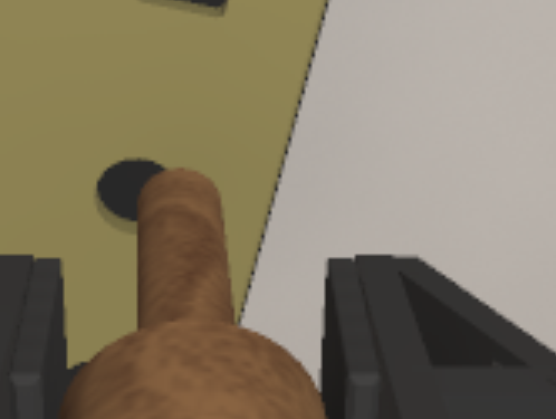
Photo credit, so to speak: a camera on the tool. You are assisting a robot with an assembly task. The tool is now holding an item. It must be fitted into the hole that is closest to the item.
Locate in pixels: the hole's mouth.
(137, 197)
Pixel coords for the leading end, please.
(179, 206)
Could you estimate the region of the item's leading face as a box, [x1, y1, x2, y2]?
[137, 168, 221, 242]
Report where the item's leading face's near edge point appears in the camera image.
(181, 168)
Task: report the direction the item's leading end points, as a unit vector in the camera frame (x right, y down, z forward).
[-0.03, -0.47, 0.88]
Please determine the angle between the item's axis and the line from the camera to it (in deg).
28
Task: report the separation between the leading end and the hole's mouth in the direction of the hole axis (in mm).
2.1
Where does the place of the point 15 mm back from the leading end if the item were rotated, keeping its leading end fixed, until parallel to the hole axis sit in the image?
(177, 292)
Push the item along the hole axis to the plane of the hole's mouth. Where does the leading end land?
(179, 195)
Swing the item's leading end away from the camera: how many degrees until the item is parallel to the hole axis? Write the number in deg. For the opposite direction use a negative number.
0
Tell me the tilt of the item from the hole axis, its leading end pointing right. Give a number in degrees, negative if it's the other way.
-2
